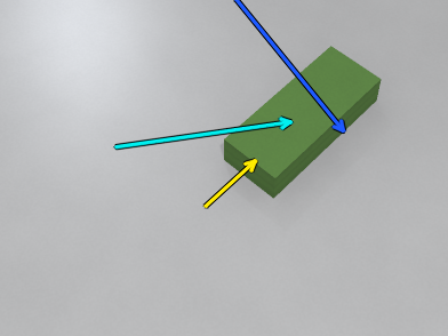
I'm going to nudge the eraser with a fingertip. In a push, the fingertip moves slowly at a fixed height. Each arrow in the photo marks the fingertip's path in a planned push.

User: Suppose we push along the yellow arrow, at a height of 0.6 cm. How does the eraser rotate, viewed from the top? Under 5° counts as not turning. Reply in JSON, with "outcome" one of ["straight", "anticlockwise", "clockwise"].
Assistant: {"outcome": "straight"}
